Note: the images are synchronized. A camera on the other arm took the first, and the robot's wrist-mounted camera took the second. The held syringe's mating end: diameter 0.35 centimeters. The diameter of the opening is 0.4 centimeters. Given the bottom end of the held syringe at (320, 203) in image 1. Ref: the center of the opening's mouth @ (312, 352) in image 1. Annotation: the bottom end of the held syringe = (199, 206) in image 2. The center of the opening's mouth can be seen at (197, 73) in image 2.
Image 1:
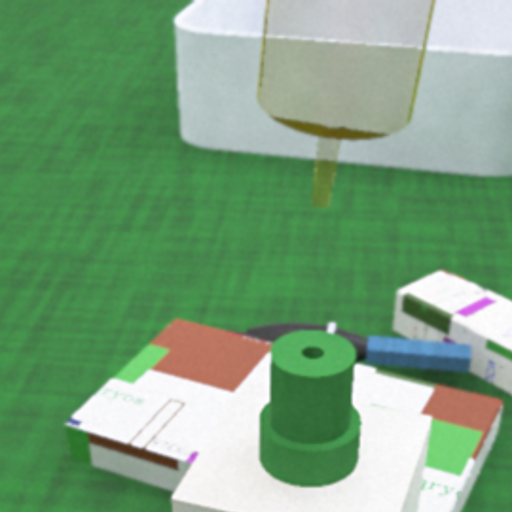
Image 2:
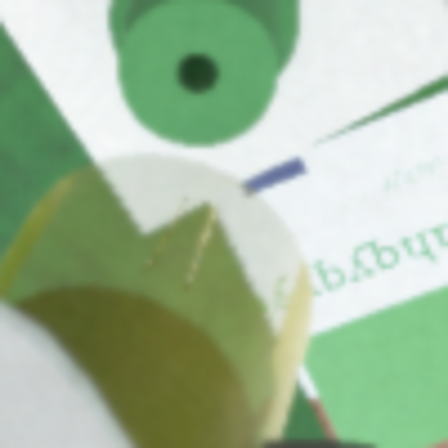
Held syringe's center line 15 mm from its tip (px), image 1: (333, 114)
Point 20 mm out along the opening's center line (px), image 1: (317, 249)
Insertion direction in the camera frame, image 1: [0.00, 0.78, 0.62]
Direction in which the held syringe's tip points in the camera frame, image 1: [-0.08, 0.71, 0.70]
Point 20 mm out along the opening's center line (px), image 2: (187, 156)
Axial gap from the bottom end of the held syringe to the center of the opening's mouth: 27.1 mm
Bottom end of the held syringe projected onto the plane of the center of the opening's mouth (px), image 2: (211, 88)
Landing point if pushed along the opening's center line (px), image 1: (314, 346)
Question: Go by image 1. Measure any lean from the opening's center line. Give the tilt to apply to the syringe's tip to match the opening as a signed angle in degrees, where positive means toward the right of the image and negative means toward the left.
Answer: +5.3°
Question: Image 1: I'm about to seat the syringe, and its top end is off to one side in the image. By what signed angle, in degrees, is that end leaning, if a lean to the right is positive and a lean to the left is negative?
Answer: 5.3°
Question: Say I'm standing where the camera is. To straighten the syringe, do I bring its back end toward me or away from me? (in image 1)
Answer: Away
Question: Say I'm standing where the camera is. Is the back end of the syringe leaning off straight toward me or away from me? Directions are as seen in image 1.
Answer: Toward
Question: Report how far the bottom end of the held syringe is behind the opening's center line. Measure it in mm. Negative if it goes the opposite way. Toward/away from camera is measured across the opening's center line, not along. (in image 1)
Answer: +2.0
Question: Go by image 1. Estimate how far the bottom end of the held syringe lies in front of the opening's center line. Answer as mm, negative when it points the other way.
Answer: -2.0
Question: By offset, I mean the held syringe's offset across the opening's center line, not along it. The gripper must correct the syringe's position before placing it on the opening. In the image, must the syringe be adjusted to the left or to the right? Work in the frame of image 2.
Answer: To the left
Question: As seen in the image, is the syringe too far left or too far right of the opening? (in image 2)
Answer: Too far right
